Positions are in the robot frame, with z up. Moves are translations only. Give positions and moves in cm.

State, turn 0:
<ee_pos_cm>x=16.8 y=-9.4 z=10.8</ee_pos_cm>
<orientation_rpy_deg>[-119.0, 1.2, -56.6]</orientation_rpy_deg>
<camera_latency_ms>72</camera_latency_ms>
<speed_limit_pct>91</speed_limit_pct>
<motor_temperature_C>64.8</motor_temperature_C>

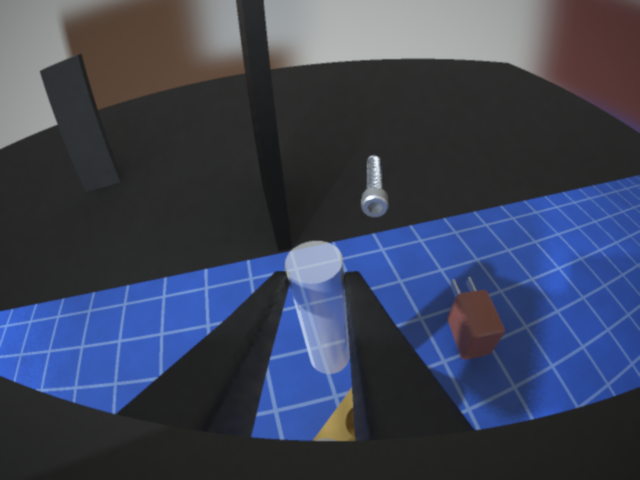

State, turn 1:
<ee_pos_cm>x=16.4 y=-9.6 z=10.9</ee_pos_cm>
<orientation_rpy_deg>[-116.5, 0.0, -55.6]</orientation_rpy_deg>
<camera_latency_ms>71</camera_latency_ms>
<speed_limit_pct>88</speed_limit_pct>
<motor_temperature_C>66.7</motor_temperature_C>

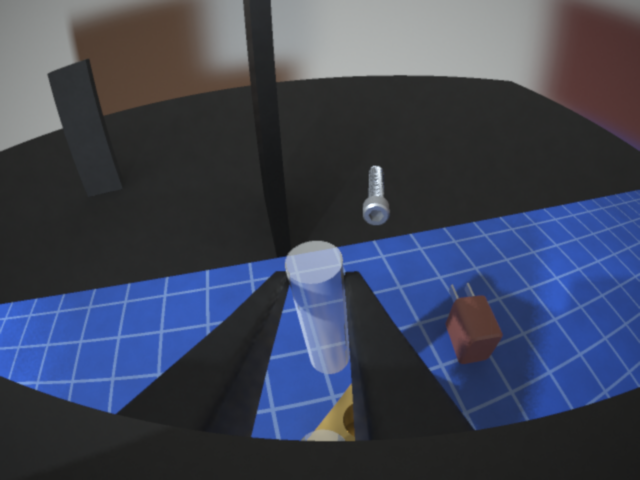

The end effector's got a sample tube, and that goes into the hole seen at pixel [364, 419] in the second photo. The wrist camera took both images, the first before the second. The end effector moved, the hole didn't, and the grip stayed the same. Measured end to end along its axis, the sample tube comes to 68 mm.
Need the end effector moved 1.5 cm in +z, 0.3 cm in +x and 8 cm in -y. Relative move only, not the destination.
x=0.3 y=-8.0 z=1.5

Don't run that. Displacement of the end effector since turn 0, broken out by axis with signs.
x=-0.4 y=-0.2 z=0.1
